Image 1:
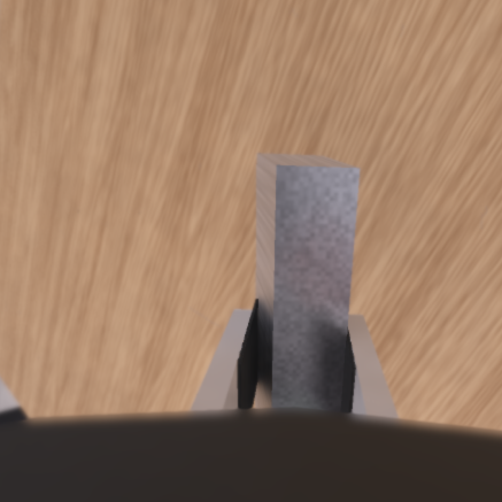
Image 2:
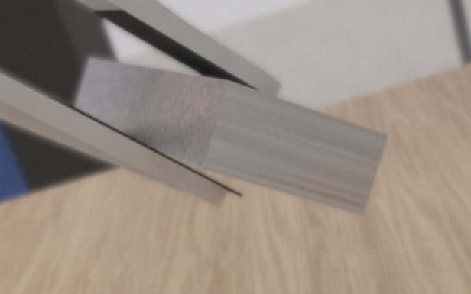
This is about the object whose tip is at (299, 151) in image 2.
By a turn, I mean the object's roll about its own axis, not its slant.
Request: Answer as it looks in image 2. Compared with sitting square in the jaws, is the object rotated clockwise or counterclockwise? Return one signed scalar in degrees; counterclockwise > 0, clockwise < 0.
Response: +11
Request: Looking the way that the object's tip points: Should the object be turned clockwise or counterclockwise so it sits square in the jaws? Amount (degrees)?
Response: Counterclockwise, 11°
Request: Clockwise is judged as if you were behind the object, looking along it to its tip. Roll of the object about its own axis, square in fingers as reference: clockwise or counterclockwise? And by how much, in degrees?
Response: Clockwise, 11°
